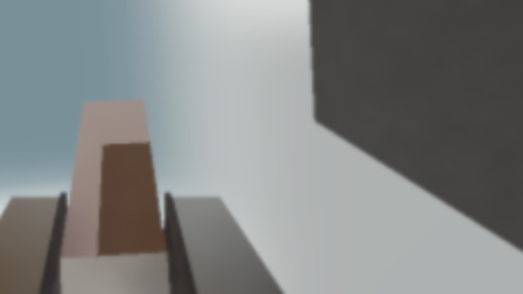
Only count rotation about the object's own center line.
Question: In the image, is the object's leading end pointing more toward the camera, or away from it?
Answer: Away
